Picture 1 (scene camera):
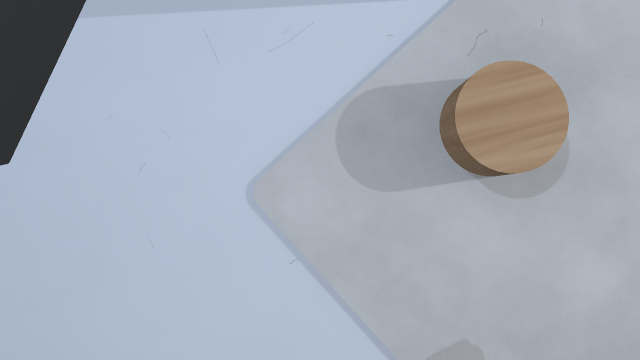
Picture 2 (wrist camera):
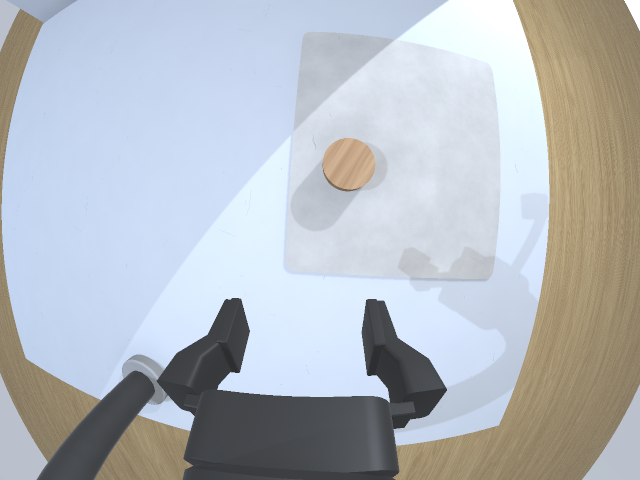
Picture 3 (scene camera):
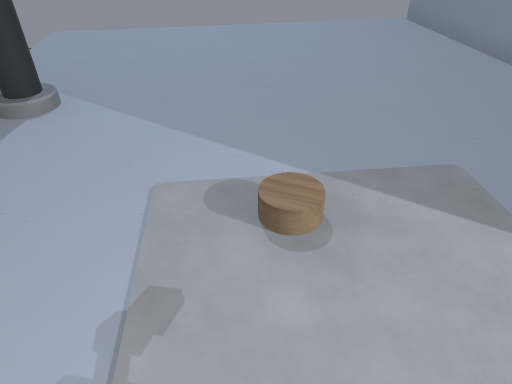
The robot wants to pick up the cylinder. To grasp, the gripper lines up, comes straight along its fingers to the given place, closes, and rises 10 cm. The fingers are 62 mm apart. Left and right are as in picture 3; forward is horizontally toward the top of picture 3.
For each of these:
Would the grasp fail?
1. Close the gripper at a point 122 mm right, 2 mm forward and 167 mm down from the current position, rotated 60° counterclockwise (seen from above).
No.
